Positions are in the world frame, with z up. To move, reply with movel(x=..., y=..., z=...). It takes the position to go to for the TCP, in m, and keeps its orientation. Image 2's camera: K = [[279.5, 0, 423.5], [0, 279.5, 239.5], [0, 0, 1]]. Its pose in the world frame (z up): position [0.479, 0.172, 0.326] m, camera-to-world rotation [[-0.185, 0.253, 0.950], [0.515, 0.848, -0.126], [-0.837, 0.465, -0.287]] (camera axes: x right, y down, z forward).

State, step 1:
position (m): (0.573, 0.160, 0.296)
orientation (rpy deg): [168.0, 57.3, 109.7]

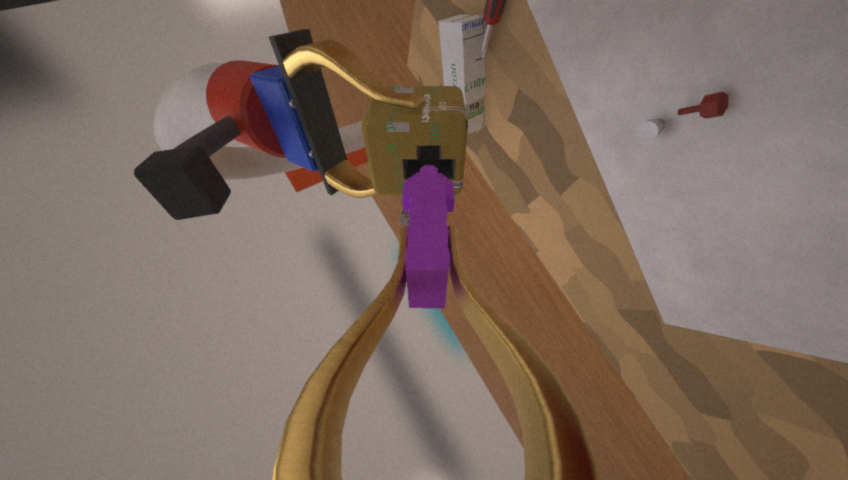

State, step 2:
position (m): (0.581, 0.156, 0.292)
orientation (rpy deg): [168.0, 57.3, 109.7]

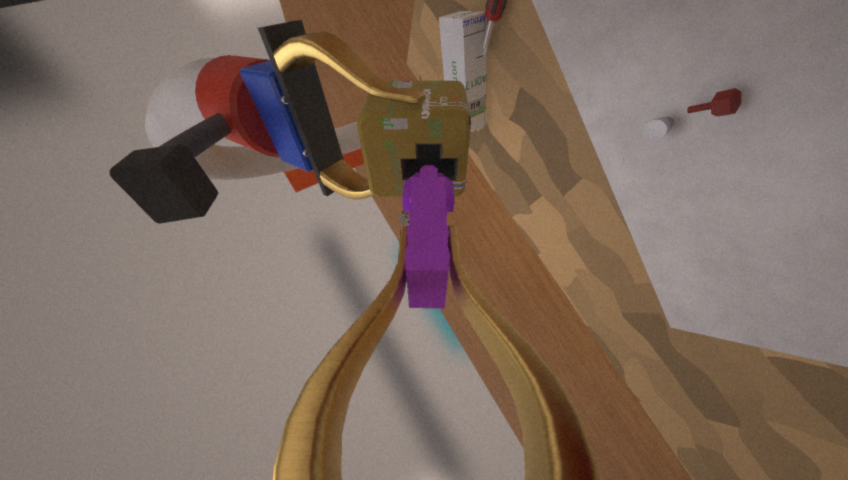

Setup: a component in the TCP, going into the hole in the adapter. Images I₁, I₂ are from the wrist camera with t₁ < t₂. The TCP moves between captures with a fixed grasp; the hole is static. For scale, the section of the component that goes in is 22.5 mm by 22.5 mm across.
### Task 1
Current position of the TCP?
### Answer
(0.581, 0.156, 0.292)
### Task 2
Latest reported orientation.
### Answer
[168.0, 57.3, 109.7]
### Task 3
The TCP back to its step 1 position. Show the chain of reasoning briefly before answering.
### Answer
Now at (0.581, 0.156, 0.292)
Move by (-0.008, 0.004, 0.004)
x: 0.581 - 0.008 = 0.573
y: 0.156 + 0.004 = 0.160
z: 0.292 + 0.004 = 0.296
Answer: movel(x=0.573, y=0.160, z=0.296)
